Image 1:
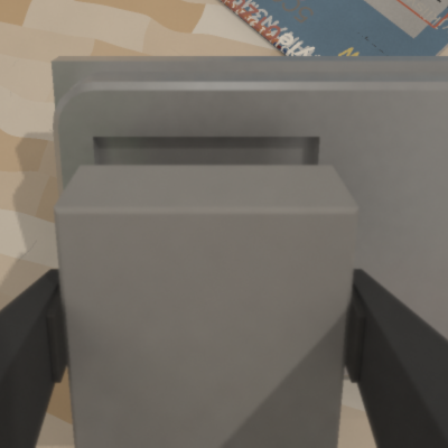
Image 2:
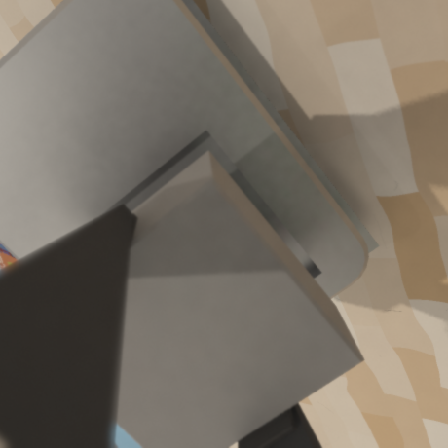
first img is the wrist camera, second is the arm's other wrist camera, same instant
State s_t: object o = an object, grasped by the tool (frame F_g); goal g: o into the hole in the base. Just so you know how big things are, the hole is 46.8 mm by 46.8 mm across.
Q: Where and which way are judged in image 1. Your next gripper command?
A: It's lined up and straight, so push it straight in.

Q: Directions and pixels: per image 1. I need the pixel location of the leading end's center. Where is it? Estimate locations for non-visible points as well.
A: [206, 275]

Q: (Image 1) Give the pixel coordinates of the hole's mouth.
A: [206, 239]

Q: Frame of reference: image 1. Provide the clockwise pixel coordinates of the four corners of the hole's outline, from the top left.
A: [92, 136], [319, 136], [307, 332], [105, 332]

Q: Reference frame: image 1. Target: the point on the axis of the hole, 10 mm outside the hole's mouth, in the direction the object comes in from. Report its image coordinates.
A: [206, 260]

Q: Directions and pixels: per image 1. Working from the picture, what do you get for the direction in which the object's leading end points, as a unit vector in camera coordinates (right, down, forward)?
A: [0.00, -0.33, 0.94]

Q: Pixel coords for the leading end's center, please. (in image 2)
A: [192, 291]

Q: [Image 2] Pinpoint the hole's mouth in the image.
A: [191, 260]

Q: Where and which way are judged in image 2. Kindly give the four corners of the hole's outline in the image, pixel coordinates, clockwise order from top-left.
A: [59, 248], [206, 129], [322, 272], [179, 372]

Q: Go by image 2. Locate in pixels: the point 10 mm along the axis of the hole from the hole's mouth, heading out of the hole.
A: [192, 278]

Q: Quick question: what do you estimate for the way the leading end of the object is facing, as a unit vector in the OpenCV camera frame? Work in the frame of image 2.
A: [0.00, -0.33, 0.94]

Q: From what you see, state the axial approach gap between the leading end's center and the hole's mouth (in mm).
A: 16.3

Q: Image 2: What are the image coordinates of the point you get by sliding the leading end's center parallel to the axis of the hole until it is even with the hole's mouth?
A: [192, 261]

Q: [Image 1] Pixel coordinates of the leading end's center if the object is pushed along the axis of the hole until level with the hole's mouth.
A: [206, 239]

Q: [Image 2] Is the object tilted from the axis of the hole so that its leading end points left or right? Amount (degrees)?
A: 0 deg
